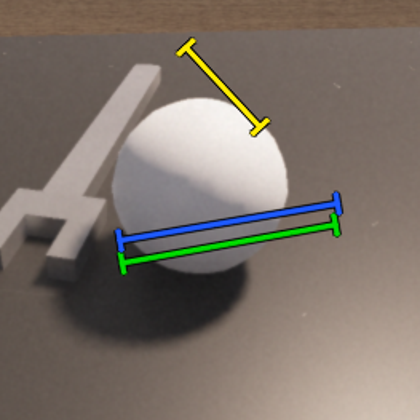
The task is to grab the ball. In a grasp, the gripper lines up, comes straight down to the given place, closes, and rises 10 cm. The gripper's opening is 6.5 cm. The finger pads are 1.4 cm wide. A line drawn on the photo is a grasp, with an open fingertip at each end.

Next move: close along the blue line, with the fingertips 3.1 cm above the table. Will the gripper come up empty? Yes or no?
Yes
